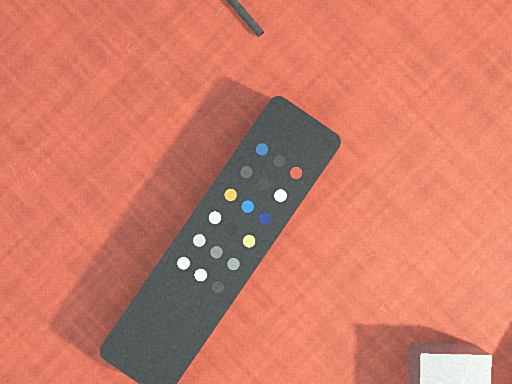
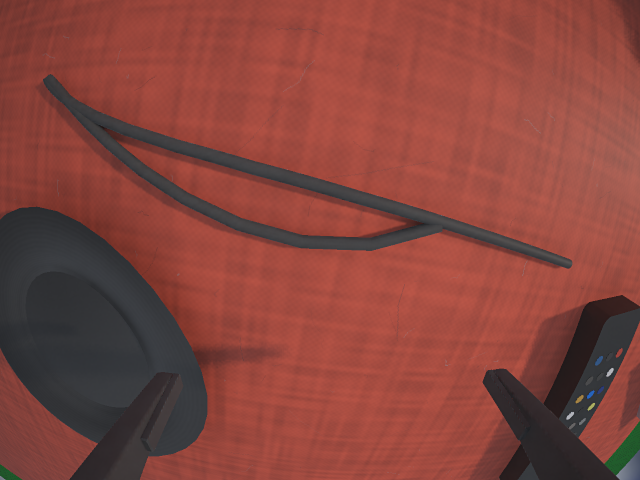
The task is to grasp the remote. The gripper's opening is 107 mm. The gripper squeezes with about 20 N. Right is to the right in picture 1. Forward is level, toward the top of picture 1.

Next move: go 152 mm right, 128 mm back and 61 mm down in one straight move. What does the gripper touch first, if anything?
The remote
